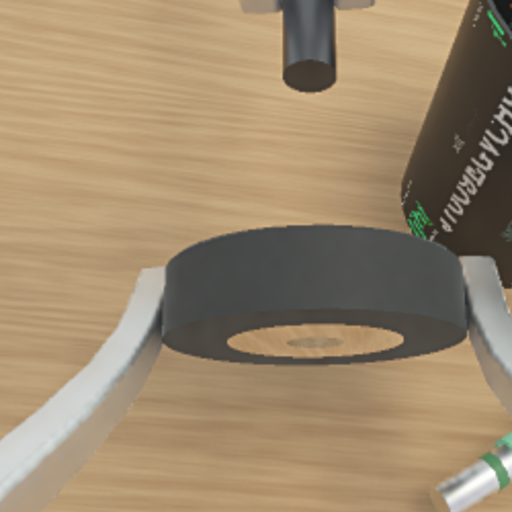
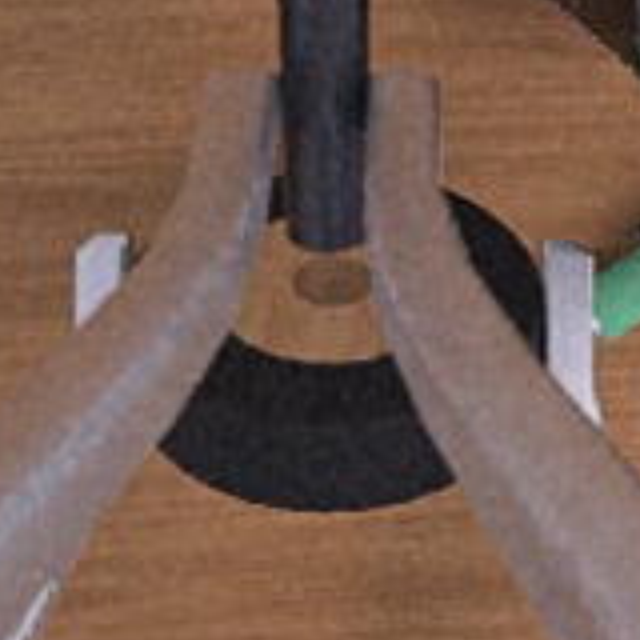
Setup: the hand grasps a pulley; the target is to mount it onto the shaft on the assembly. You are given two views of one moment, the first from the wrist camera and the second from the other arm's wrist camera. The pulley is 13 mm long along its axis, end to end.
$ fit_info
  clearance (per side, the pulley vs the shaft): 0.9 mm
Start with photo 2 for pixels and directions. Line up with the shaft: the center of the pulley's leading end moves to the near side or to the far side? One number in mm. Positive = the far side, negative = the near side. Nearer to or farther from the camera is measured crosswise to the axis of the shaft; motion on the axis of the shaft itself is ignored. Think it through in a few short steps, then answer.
Photo 2: leading end at [333, 280], shaft at [329, 230]
Photo 1: leading end at [315, 272], shaft at [309, 76]
Let g be the gap along the axis, d the offset away from photo 2's camera, and s the offset to the right in photo 2
s ≈ 0.3 mm
In photo 2 it looks 6.3 mm out along the axis: 0.85 g - 0.52 d = 6.3
In photo 1 it looks 34.3 mm out along the axis: 0.81 g + 0.59 d = 34.3
Solving: g = 23.4 mm, d = 26.1 mm
Answer: -26.1

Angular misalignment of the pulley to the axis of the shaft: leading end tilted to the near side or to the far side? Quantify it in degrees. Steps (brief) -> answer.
Leading end at [333, 280]
10 mm back along its center line: [334, 342]
If it were straight, that would be at [335, 345]
The difference has a component of 3.6 px to the far side
At about 4.61 px/mm, that's 3.6 / 4.61 = 0.8 mm
Its tail end leans asin(0.8 / 10) = 5° that way, so its leading end points to the near side
Answer: Near side, 5°

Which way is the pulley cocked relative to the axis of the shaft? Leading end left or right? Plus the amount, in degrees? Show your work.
Leading end at [333, 280]
10 mm back along its center line: [334, 342]
If it were straight, that would be at [335, 345]
The difference has a component of 0.3 px left
At about 7.72 px/mm, that's 0.3 / 7.72 = 0.0 mm
Its tail end leans asin(0.0 / 10) = 0° that way
Answer: 0°
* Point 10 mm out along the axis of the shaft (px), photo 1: [310, 131]
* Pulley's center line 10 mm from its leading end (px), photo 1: [315, 326]
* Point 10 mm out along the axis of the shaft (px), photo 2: [331, 312]
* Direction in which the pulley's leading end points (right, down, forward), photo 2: [0.01, -0.87, -0.50]
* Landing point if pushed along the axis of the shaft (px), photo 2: [329, 115]
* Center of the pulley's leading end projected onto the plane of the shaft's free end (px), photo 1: [313, 159]
